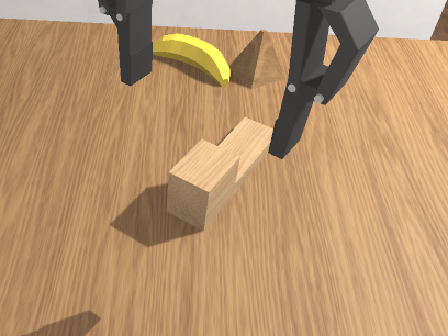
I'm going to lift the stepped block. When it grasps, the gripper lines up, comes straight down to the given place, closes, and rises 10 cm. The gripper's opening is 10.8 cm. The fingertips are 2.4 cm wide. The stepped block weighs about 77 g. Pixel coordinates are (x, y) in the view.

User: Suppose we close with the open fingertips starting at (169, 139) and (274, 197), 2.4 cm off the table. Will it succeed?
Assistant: Yes.
